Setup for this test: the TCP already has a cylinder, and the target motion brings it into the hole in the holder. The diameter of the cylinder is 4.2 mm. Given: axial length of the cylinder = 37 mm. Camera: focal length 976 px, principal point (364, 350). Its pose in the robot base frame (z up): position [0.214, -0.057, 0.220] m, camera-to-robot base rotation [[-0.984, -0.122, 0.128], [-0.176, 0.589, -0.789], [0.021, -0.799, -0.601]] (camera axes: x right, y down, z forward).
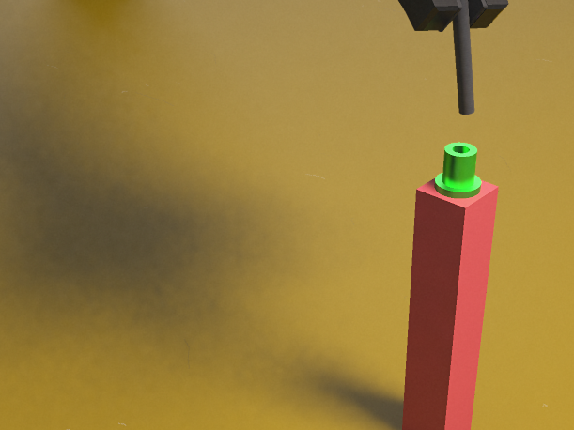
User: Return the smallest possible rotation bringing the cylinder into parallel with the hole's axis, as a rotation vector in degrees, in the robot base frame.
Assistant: [1, -8, 0]
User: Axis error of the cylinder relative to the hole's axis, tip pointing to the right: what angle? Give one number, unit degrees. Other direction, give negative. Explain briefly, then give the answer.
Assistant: Tip at (466, 111)
20 mm back along its center line: (461, 37)
If it were straight, that would be at (473, 36)
The difference has a component of 11.5 px to the left
At about 3.97 px/mm, that's 11.5 / 3.97 = 2.9 mm
Its back end leans asin(2.9 / 20) = 8° that way, so its tip points to the right
Answer: 8
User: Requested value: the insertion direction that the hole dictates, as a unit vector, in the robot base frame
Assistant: [0.00, 0.00, -1.00]
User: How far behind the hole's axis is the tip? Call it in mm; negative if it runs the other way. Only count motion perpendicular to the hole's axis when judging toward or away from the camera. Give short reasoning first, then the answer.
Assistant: Tip at (466, 111), hole at (460, 149)
Gap along the axis ≈ 12.1 mm
Pushed straight in, it lands at (463, 153)
Its miss has a component of 3.7 px toward the viewer
Scale that way ≈ 1.59 px/mm
Offset = 3.7 / 1.59 = 2.3 mm
Answer: -2.3
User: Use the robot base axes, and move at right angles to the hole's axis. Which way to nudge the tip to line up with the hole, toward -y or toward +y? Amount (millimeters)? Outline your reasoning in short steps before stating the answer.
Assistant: Move to the right ≈ -0.7 mm, along [-1.00, -0.06, 0.00]
Move away from the viewer ≈ 2.3 mm, along [0.06, -1.00, 0.00]
y: -0.7 × -0.06 + 2.3 × -1.0 = -2.3 mm
Answer: 2.3 mm -y
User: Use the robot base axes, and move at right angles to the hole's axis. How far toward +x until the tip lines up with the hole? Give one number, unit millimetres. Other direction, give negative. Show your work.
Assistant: Move to the right ≈ -0.7 mm, along [-1.00, -0.06, 0.00]
Move away from the viewer ≈ 2.3 mm, along [0.06, -1.00, 0.00]
x: -0.7 × -1.0 + 2.3 × 0.06 = 0.8 mm
Answer: 0.8
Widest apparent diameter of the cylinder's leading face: 16 px
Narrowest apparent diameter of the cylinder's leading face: 6 px
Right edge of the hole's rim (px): (469, 150)
